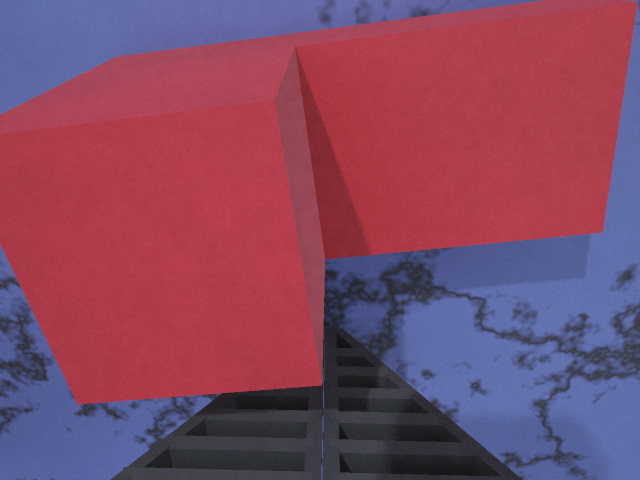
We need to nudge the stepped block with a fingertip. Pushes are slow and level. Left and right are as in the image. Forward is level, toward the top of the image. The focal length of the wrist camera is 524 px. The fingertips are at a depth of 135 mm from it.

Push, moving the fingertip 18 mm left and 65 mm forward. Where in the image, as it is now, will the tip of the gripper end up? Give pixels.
[236, 93]

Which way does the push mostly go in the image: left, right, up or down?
up

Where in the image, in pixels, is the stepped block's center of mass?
[290, 173]

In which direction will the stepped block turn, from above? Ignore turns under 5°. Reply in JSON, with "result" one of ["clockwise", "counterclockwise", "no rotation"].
{"result": "clockwise"}

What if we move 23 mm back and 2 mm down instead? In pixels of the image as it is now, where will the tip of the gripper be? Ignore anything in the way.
[324, 408]

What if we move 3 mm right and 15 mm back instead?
[333, 392]

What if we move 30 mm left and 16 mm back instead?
[216, 393]

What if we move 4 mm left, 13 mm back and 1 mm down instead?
[310, 382]
